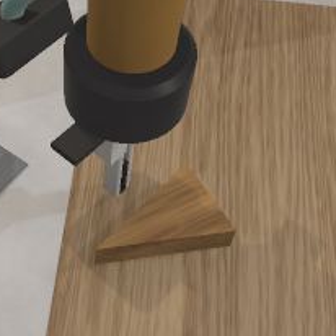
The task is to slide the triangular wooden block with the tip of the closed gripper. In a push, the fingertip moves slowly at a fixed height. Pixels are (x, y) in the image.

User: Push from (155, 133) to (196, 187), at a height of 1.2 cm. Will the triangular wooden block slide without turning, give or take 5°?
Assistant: No.
